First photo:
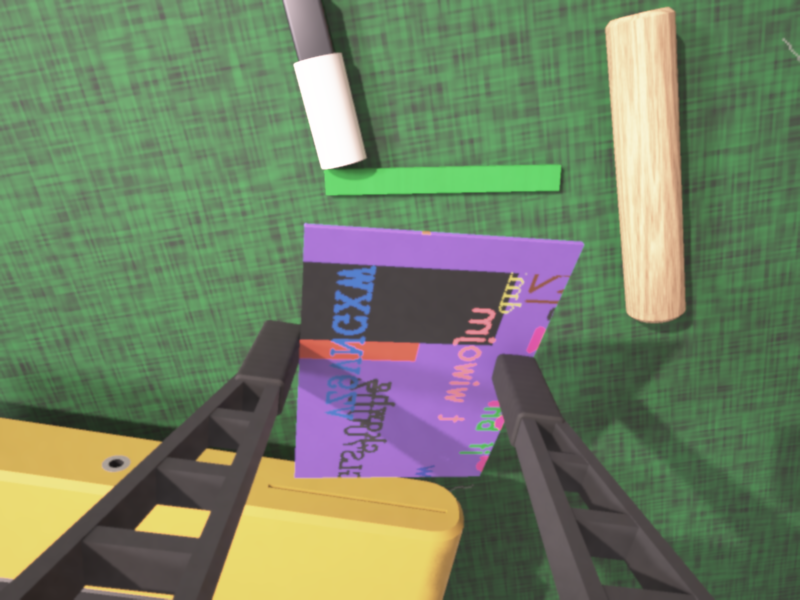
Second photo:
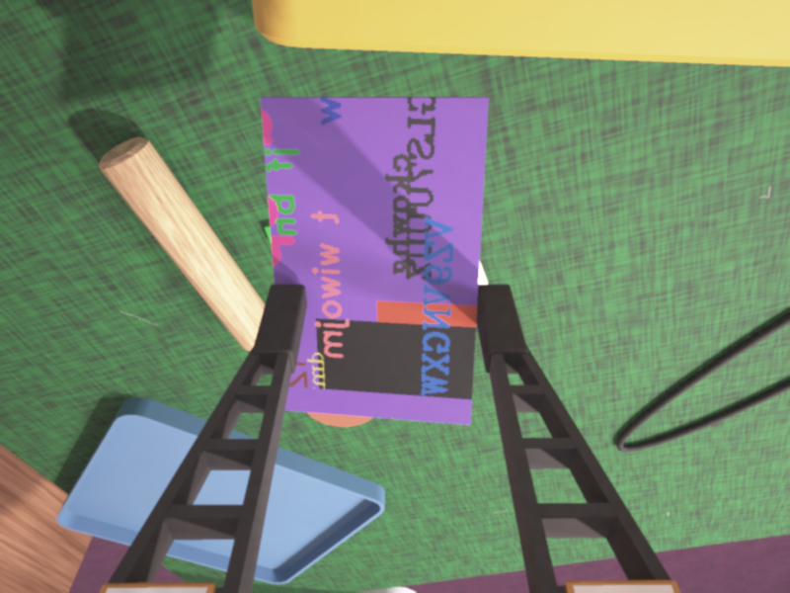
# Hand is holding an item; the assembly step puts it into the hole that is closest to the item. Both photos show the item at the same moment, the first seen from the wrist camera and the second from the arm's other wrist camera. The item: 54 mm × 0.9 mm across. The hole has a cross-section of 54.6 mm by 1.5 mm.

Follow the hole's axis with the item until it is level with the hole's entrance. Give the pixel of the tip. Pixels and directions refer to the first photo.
[381, 509]
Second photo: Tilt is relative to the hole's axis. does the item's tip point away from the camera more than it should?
yes
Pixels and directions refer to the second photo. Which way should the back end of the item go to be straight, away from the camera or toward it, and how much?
Away from the camera, 21 degrees.
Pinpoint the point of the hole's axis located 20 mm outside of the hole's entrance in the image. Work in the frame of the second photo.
[400, 124]
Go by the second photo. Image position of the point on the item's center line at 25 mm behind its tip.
[372, 203]
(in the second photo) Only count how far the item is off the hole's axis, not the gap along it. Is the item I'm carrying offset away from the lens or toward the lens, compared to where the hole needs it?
It's offset toward the lens.
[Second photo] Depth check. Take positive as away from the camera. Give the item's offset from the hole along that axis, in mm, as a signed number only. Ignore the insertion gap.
-3.1
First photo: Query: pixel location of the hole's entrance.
[358, 498]
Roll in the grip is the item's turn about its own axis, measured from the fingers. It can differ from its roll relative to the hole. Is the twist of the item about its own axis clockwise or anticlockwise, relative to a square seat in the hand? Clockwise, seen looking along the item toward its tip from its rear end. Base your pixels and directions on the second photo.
anticlockwise
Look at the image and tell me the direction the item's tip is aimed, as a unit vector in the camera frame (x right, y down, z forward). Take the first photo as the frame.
[-0.15, 0.74, 0.66]
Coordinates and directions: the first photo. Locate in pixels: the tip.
[389, 476]
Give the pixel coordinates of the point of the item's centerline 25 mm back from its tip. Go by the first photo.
[402, 425]
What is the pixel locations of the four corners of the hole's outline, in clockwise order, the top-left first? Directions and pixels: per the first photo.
[271, 484], [443, 509], [444, 512], [270, 487]
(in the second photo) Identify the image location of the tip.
[371, 96]
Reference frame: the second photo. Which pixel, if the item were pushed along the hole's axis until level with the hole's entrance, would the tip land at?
[372, 41]
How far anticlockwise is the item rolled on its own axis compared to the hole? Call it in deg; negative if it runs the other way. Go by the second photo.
8
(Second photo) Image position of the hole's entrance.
[404, 38]
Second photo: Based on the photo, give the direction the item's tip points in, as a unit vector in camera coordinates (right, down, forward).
[0.00, -0.94, -0.33]
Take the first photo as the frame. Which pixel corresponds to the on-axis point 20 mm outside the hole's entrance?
[369, 443]
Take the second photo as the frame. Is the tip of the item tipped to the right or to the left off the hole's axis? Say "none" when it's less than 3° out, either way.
none
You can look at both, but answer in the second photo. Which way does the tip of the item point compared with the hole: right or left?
Left
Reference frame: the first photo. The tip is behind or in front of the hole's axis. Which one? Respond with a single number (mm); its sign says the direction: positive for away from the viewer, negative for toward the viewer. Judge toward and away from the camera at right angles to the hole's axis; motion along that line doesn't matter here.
-2.3
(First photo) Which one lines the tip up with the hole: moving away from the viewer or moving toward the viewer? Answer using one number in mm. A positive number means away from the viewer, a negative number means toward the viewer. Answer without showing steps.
2.3
